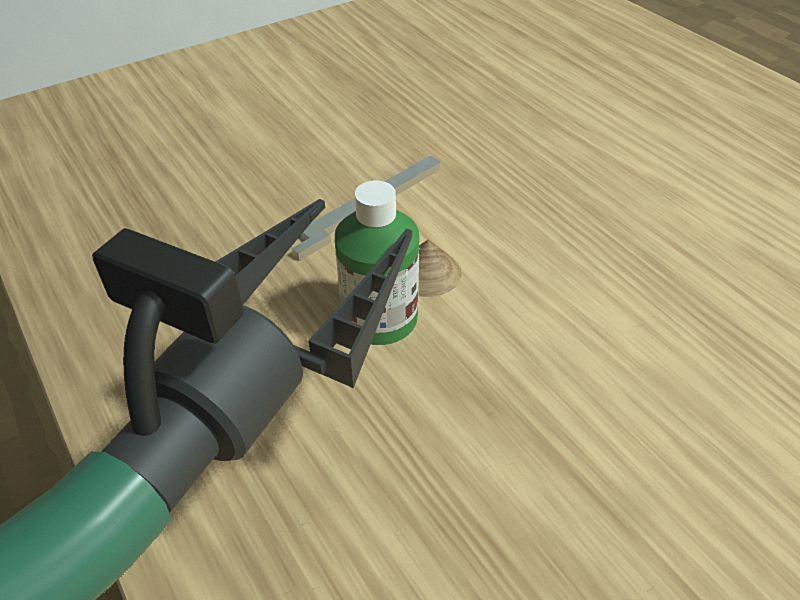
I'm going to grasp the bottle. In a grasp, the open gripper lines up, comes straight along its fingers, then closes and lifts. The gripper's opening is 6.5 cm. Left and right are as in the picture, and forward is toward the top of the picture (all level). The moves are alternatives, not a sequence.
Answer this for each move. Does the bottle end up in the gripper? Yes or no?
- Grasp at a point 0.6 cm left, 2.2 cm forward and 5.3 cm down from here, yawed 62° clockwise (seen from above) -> No
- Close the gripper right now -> No
